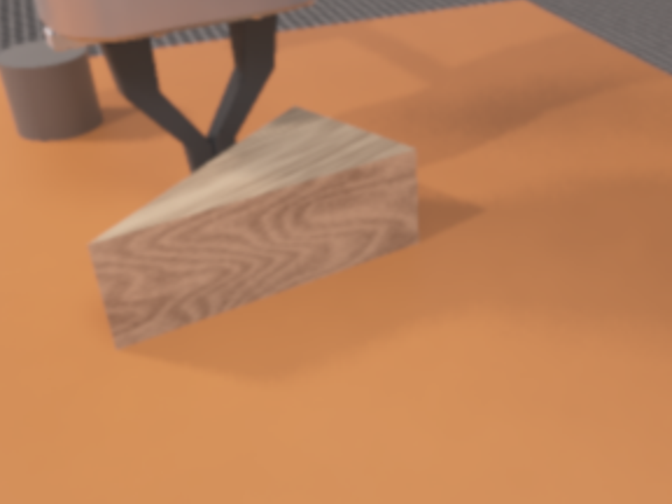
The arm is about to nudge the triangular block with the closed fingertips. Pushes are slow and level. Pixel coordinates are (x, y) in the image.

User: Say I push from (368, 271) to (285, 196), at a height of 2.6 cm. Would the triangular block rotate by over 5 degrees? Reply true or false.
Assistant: false
